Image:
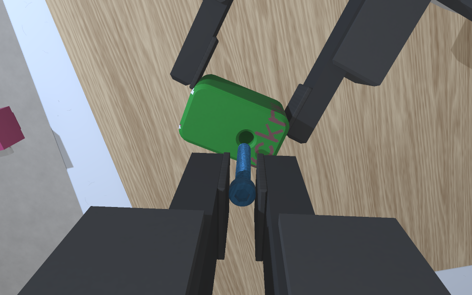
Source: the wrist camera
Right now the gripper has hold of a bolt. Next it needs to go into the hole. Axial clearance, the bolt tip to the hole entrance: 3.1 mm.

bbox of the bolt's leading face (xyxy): [237, 142, 250, 154]
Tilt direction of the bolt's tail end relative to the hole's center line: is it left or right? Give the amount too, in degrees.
0°
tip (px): (244, 148)
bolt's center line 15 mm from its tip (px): (243, 169)
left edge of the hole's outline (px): (238, 139)
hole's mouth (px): (246, 139)
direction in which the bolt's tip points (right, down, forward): [0.04, -0.36, 0.93]
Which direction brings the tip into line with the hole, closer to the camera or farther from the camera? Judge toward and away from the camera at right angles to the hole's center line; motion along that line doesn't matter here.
closer
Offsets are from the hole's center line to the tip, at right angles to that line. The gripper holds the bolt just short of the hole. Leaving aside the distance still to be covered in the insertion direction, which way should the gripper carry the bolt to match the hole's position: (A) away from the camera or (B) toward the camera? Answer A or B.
B
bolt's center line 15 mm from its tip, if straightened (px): (243, 169)
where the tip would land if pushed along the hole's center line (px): (244, 145)
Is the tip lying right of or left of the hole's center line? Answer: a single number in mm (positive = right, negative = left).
-0.6
